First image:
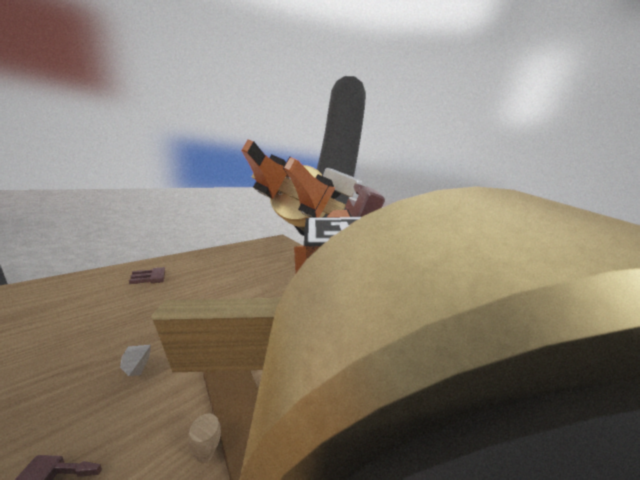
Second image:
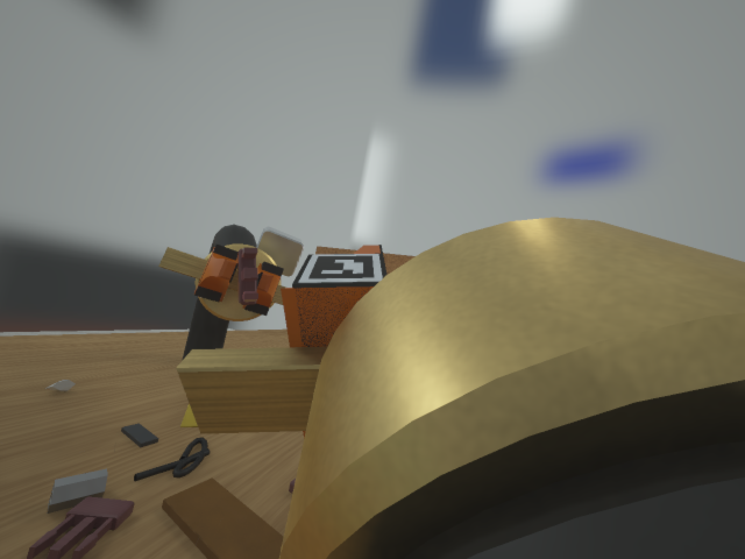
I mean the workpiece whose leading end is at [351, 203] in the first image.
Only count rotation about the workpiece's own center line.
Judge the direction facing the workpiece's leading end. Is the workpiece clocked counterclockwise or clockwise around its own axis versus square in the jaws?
counterclockwise
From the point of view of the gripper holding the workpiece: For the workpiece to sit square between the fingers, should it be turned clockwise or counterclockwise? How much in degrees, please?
counterclockwise, 21°
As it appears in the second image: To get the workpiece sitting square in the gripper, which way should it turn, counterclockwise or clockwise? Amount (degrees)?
clockwise, 21°
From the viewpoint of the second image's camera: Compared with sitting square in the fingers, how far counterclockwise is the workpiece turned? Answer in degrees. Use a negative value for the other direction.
+21
